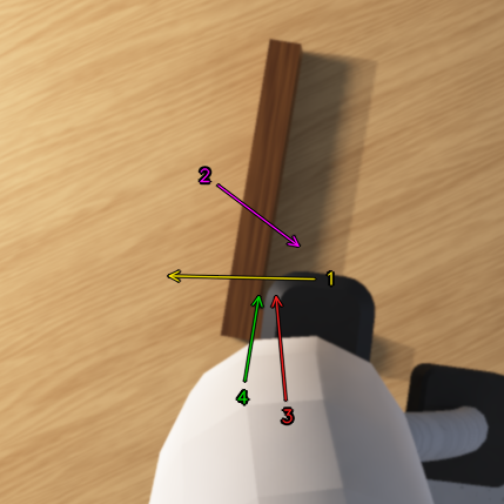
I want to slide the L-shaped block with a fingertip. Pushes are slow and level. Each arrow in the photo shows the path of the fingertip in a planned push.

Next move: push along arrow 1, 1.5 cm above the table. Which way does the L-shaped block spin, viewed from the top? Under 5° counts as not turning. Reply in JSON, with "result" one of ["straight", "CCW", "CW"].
{"result": "CW"}
